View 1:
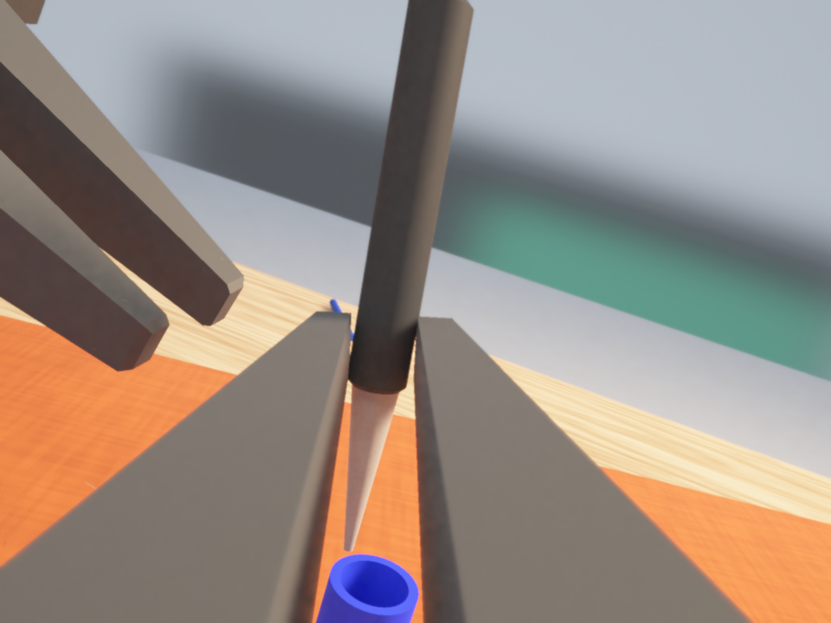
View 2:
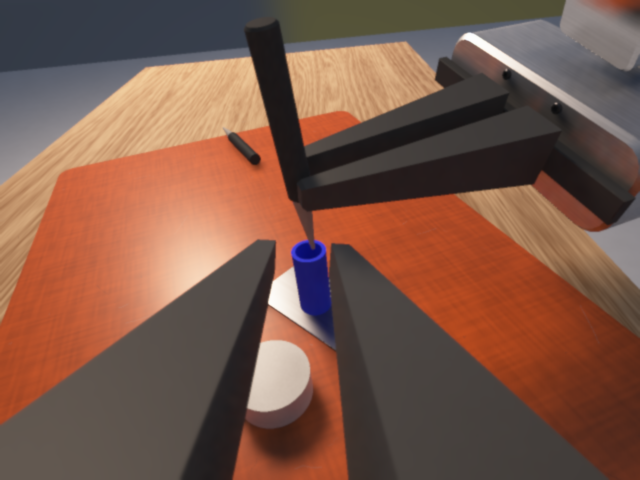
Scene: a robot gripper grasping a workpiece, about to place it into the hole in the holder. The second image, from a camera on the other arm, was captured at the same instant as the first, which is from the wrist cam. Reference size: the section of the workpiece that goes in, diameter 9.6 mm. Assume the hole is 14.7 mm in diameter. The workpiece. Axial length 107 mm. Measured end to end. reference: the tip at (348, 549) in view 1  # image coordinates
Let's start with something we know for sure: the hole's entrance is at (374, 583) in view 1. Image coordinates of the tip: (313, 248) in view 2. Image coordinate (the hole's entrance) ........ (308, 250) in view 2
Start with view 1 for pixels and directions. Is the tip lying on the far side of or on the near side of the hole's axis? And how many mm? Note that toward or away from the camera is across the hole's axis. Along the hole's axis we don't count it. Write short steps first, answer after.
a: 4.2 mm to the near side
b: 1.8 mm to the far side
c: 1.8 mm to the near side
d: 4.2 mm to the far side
View 1: tip at (348, 549), hole at (374, 583)
View 2: tip at (313, 248), hole at (308, 250)
Let g be the gap along the axis, d the offset away from view 1's camera, and s the offset to the right in view 1
s ≈ -7.2 mm
In view 1 it looks 4.5 mm out along the axis: 0.82 g + 0.58 d + 0.02 s = 4.5
In view 2 it looks 2.6 mm across the axis (right is positive): -0.99 d - 0.12 s = 2.6
Solving: g = 6.9 mm, d = -1.8 mm
Answer: c
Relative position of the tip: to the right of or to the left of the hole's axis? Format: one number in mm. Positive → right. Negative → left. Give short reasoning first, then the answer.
Tip at (348, 549), hole at (374, 583)
Gap along the axis ≈ 6.9 mm
Pushed straight in, it lands at (339, 577)
Its miss has a component of 34.9 px left
Scale that way ≈ 4.85 px/mm
Offset = 34.9 / 4.85 = 7.2 mm
Answer: -7.2
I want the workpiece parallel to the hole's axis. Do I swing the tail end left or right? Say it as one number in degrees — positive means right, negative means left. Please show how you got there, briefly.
Tip at (348, 549)
50 mm back along its center line: (389, 310)
If it were straight, that would be at (414, 321)
The difference has a component of 28.7 px left
At about 5.3 px/mm, that's 28.7 / 5.3 = 5.4 mm
Its tail end leans asin(5.4 / 50) = 6° that way, so its tip points right
Answer: 6
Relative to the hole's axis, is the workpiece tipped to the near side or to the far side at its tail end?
Far side
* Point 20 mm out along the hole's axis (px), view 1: (400, 500)
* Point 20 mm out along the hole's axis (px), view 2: (304, 220)
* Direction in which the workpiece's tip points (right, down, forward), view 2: [0.15, 0.70, 0.70]
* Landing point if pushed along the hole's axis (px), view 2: (314, 258)
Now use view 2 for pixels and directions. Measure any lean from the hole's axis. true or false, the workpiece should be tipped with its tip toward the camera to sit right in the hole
true
